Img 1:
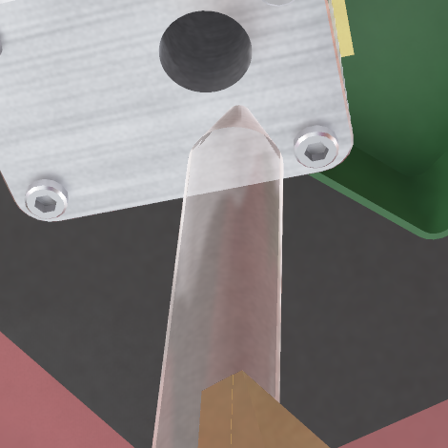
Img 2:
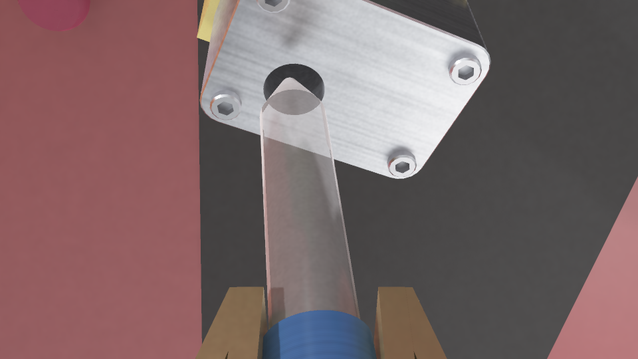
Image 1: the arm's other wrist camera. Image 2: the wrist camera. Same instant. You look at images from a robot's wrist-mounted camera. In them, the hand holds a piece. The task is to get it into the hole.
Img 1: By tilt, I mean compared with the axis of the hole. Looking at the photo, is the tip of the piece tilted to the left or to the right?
To the right.
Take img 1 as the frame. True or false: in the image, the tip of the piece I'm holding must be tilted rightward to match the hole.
False
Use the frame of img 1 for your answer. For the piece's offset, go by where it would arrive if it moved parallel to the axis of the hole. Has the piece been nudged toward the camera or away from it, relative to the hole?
Away from it
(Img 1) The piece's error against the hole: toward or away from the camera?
Away
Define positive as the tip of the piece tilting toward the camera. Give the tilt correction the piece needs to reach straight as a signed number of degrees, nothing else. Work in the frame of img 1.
-2
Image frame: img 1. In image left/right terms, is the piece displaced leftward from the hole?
No
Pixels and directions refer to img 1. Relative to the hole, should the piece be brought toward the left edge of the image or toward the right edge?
It should be brought toward the left edge.
